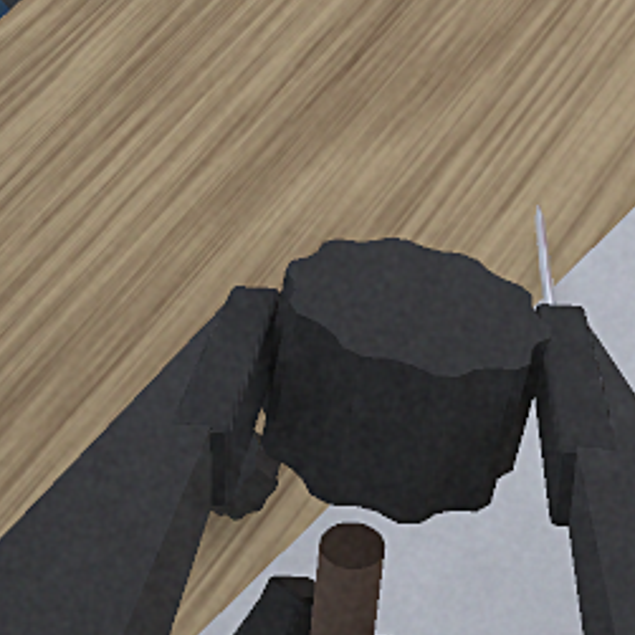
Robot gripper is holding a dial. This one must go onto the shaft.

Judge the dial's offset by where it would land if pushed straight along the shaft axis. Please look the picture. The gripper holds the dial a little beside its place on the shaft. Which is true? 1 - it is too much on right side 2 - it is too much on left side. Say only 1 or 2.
1

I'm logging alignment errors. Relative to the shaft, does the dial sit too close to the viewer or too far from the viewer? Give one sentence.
It sits too far from the viewer.

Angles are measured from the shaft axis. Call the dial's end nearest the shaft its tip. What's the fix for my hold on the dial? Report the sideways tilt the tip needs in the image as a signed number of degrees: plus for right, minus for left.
6°

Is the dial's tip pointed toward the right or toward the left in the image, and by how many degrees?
Toward the left, 6°

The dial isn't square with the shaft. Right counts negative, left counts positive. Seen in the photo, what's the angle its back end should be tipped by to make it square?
6°
